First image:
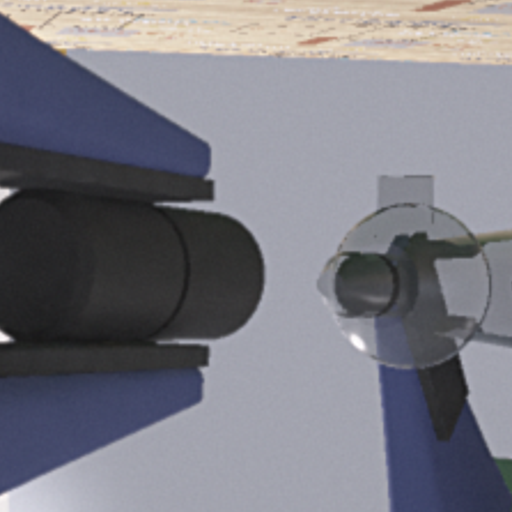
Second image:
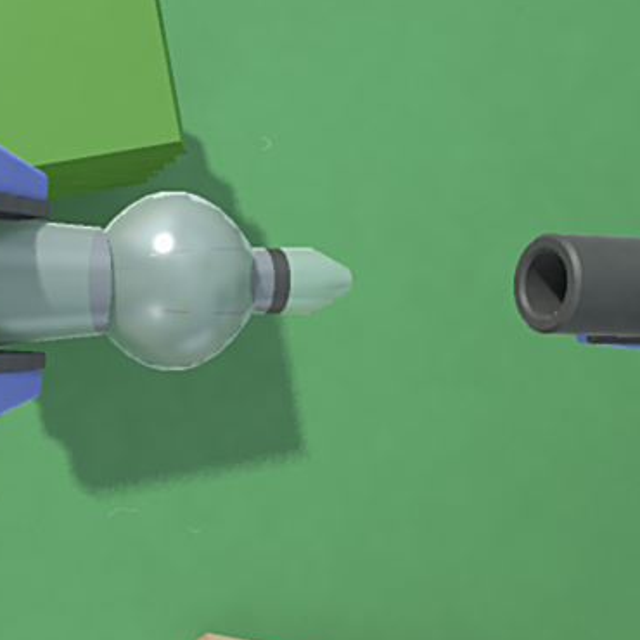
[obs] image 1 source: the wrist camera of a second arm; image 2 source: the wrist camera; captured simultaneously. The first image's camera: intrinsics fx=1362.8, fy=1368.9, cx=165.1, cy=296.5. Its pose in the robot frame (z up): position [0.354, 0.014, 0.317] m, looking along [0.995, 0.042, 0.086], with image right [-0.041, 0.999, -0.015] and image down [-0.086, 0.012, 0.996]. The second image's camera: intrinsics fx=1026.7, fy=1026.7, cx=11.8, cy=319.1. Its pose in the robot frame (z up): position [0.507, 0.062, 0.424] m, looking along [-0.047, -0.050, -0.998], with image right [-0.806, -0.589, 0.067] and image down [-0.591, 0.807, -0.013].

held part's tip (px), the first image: [330, 284]
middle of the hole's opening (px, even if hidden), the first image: [211, 276]
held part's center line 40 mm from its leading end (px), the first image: [488, 287]
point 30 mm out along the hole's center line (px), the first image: [364, 285]
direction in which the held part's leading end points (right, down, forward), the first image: [-0.56, 0.00, -0.83]
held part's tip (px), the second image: [345, 280]
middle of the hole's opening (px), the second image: [542, 283]
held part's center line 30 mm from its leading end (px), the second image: [41, 281]
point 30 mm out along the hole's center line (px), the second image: [257, 272]
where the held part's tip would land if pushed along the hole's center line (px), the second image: [543, 287]
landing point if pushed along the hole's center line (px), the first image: [216, 277]
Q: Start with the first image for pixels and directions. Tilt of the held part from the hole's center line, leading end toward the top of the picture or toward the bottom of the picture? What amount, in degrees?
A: down, 1°
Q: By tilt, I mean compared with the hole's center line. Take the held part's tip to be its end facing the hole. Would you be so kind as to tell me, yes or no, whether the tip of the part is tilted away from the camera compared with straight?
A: Yes
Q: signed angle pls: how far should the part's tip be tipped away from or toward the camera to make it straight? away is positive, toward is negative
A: -2°
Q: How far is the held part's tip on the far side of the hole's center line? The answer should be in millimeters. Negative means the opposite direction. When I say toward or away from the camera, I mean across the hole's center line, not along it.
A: -0.5
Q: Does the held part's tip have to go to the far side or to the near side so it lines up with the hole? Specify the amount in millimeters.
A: far side, 0.5 mm
